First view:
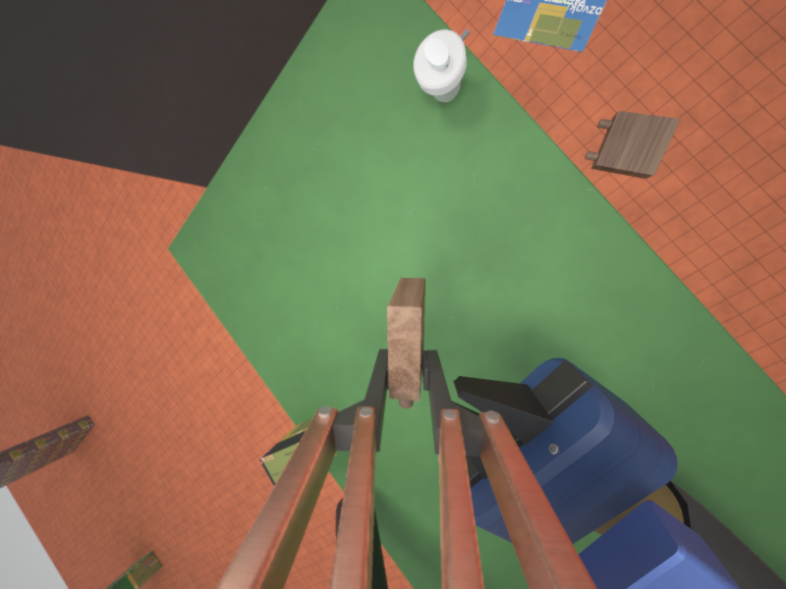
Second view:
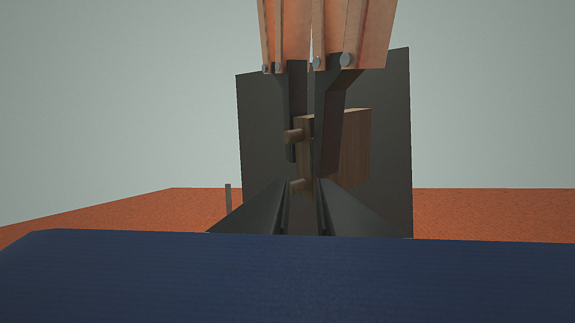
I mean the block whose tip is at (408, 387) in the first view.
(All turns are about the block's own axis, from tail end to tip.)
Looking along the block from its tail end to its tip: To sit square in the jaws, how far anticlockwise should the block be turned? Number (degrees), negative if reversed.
5.3
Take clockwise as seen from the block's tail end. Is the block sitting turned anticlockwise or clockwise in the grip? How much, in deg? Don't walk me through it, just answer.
5.3° clockwise
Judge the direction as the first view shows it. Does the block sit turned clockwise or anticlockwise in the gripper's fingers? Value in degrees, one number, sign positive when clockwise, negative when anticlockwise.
5.3
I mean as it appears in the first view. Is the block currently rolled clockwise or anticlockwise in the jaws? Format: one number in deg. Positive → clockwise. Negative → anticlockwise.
5.3
